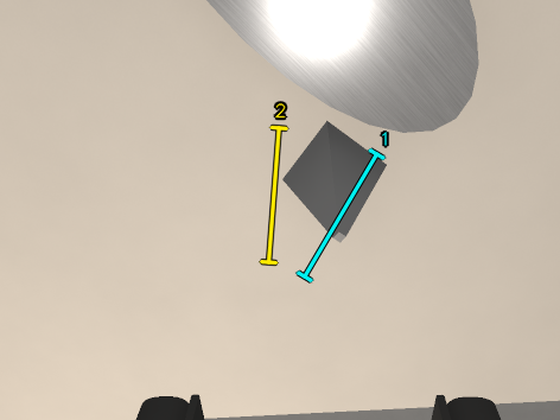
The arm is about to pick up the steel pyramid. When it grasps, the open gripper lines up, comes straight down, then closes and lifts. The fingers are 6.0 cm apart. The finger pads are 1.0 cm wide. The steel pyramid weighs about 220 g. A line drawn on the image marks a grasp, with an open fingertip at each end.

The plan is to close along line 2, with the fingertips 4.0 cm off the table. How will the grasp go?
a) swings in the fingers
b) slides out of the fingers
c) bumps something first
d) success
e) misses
e
